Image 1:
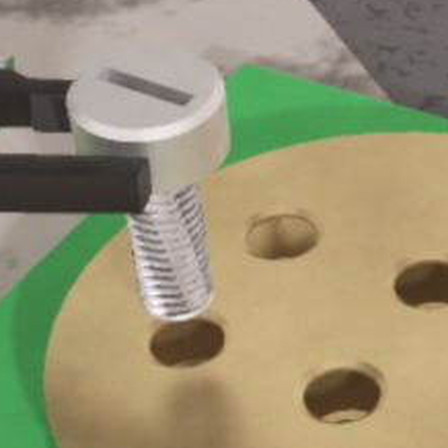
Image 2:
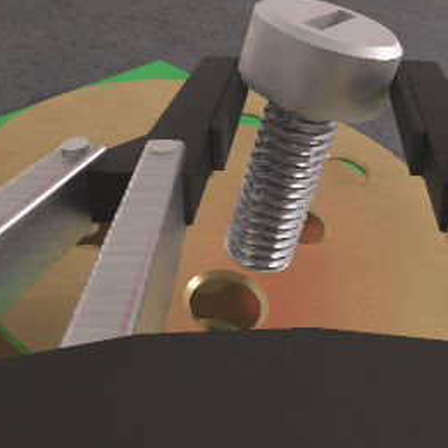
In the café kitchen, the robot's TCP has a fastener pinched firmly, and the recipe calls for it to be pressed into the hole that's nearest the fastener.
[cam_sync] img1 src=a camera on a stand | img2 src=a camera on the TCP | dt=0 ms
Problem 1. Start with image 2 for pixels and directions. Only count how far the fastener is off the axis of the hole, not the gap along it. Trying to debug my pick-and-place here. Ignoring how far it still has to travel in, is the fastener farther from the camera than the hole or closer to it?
Farther

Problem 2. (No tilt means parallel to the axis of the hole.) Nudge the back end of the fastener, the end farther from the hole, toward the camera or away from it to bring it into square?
Toward the camera

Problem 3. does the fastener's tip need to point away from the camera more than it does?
yes

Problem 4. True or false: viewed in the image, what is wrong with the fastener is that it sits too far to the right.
True

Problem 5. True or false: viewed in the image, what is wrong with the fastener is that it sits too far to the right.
True
